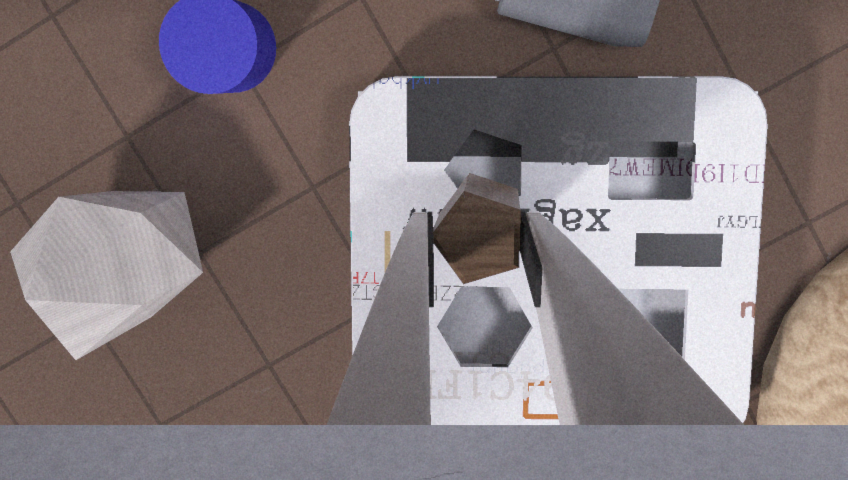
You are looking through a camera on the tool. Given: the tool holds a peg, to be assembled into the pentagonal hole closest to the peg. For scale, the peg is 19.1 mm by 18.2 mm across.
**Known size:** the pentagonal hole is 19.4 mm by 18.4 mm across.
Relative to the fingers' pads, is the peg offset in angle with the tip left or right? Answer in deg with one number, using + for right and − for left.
5
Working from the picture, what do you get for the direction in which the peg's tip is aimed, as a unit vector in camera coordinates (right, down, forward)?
[0.08, -0.19, 0.98]
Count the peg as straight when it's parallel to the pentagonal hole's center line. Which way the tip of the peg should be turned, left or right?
It should be turned to the left.
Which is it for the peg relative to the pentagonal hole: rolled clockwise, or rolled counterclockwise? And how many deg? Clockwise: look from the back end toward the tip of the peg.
0 degrees
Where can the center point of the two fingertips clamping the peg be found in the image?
(475, 228)
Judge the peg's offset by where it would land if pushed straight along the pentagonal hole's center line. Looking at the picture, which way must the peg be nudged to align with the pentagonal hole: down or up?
Up
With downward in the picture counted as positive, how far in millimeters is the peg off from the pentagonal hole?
+10 mm
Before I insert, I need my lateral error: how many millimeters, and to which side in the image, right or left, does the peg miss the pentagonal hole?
1 mm, left
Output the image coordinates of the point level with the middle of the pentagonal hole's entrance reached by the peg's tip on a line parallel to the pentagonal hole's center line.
(482, 210)
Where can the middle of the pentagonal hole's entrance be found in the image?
(486, 170)
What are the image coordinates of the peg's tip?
(482, 212)
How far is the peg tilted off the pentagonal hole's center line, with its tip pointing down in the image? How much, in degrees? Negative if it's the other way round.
-1
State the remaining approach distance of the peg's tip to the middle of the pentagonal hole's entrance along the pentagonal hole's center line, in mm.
Can't tell exactly when looking along the axis: probably 0 to 21 mm. A side view would settle it.
